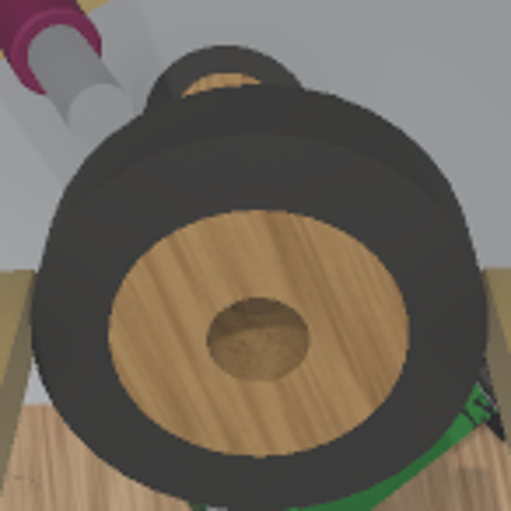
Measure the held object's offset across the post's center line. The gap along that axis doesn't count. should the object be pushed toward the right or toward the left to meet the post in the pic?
toward the left
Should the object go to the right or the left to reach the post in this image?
The left
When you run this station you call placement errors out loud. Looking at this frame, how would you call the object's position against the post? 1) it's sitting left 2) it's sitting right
2
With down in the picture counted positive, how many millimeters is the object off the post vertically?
-1.5 mm
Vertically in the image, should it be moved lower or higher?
Lower
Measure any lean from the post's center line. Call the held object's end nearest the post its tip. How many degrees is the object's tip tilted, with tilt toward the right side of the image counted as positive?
22°
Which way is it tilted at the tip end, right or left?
right
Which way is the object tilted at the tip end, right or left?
Right
